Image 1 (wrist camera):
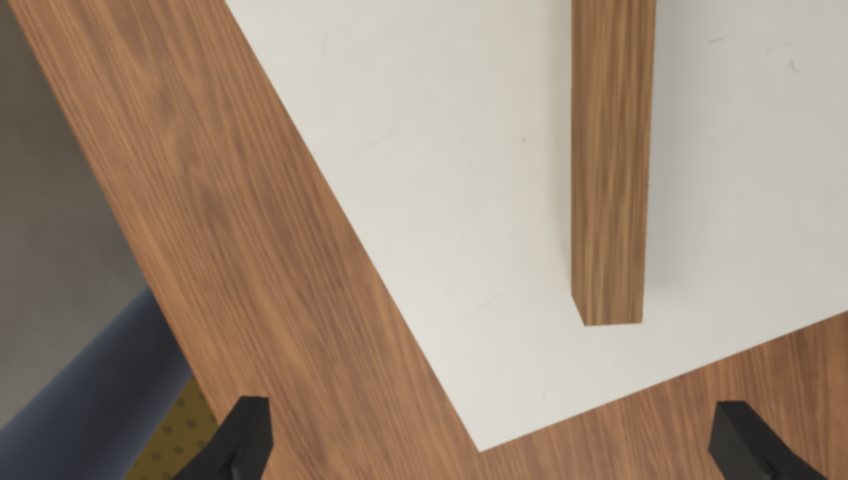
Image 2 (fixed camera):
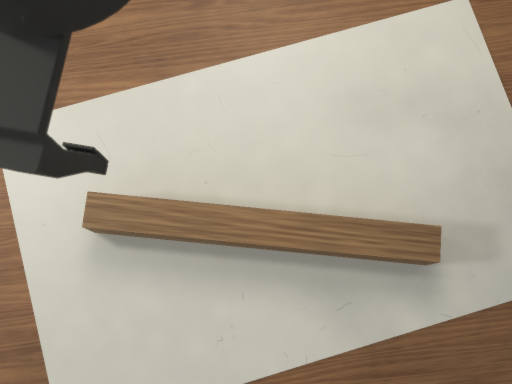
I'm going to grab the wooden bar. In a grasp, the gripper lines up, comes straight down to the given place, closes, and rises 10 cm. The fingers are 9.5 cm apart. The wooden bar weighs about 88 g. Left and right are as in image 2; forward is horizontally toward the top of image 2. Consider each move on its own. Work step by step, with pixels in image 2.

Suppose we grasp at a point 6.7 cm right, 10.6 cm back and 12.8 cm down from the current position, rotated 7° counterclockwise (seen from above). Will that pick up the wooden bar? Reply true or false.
Open fingertips: (260, 379) and (266, 226)
Their height above the table: 1.4 cm
Way in: a finger hits the wooden bar at (277, 221).
Answer: false

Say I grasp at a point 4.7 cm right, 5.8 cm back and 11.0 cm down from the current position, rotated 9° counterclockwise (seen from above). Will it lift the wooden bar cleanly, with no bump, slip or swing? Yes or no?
Open fingertips: (229, 298) and (232, 145)
Their height above the table: 3.2 cm
Way in: clear.
Between the pads: nothing. They close 0.3 cm short of it.
Answer: No

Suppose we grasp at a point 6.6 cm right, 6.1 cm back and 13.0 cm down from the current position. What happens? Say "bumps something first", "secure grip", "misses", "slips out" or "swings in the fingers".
Open fingertips: (249, 302) and (273, 159)
Their height above the table: 1.2 cm
Way in: clear.
The fingers overlap it by 1.7 cm from their tips.
Width at the pads: 2.3 cm
Once gripped, the pads press on it head-on.
Weight: about 88 g
Center of mass: (261, 229), 0.1 cm horizontally from the middle of where it's gripped
The pads can hold that.
Answer: secure grip

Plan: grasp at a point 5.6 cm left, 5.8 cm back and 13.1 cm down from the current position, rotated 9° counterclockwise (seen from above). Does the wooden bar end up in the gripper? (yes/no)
Open fingertips: (69, 299) and (80, 154)
Their height above the table: 1.1 cm
Way in: clear.
Between the pads: nothing. They close 0.3 cm to the side of it.
Answer: no
